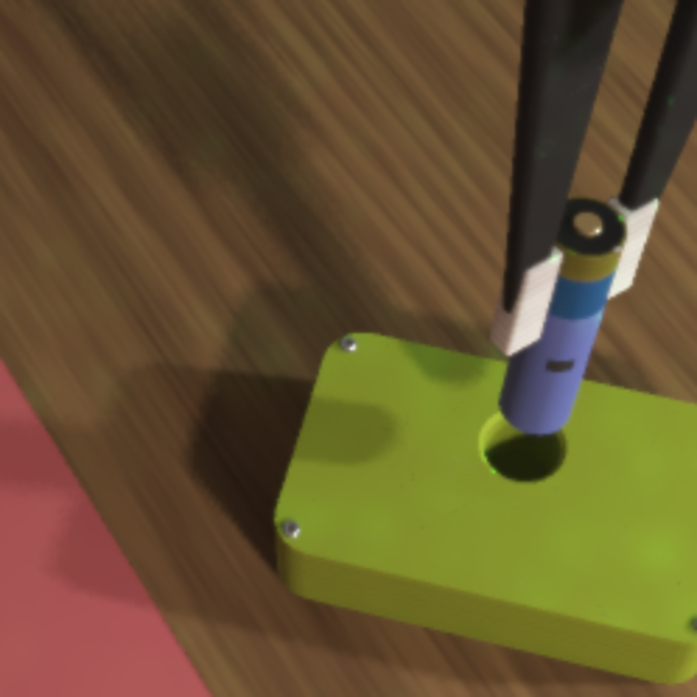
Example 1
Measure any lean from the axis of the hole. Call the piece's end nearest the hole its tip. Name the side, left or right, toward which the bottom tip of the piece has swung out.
left
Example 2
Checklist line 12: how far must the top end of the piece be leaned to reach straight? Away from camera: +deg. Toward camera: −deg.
-6°
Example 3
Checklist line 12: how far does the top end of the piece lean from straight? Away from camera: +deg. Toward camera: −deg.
6°
